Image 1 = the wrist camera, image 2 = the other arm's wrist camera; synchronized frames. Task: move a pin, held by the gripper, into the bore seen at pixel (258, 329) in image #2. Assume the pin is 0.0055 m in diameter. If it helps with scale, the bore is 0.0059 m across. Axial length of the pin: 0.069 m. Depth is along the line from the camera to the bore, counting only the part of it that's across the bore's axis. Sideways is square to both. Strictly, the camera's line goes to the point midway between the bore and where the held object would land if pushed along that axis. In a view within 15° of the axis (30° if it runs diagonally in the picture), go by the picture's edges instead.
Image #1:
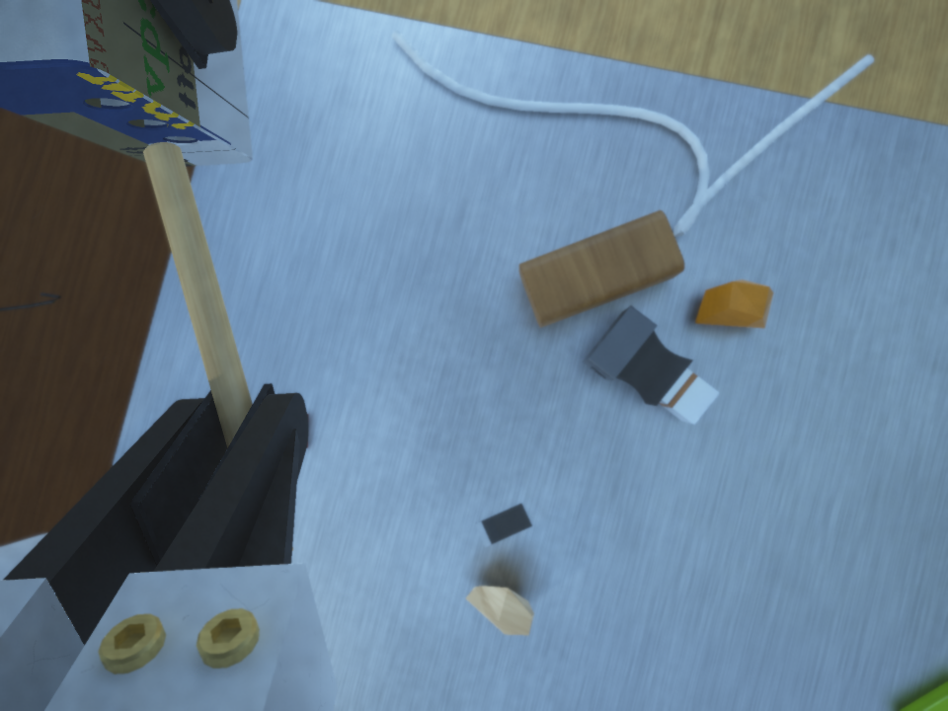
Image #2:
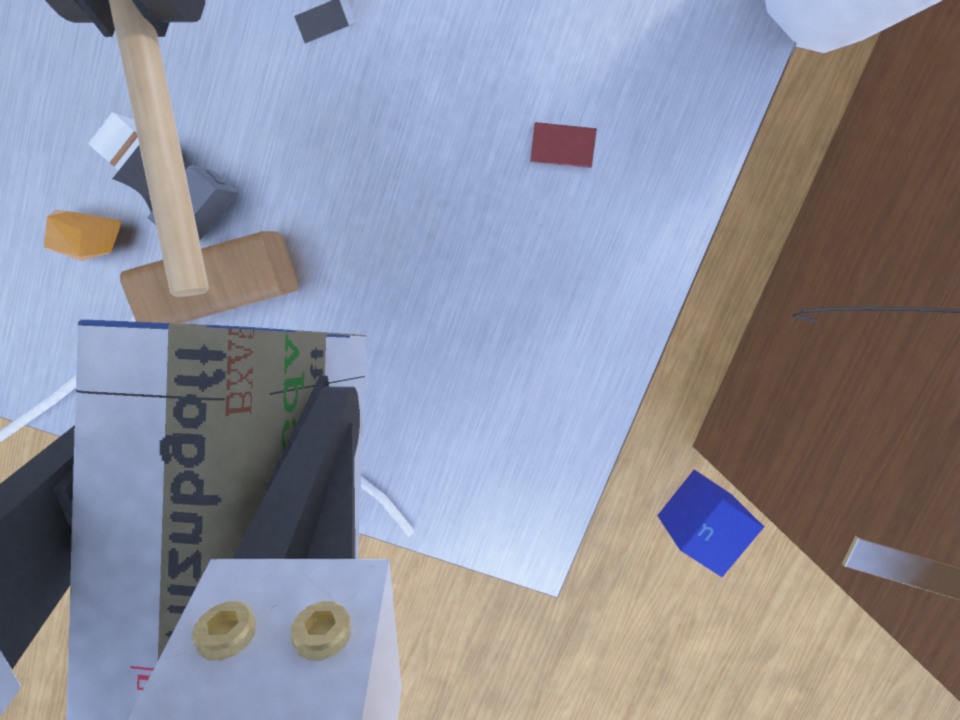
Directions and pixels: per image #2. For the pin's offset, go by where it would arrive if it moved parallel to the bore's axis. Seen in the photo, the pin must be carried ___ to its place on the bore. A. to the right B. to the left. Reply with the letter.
A
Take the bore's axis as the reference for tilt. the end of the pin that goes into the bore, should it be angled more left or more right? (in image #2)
left
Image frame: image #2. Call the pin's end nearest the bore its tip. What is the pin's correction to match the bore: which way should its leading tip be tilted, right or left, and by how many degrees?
Left, 12 degrees
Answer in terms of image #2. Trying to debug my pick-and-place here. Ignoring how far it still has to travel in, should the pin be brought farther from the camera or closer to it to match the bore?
Farther
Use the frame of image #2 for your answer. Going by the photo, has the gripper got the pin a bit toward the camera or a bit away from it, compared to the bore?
A bit toward the camera, 12 mm.
